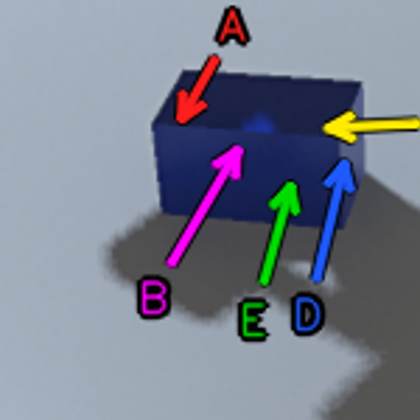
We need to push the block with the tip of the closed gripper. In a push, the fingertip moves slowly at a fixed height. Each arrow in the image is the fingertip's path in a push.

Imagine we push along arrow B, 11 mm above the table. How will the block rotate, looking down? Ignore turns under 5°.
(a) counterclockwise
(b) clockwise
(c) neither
b
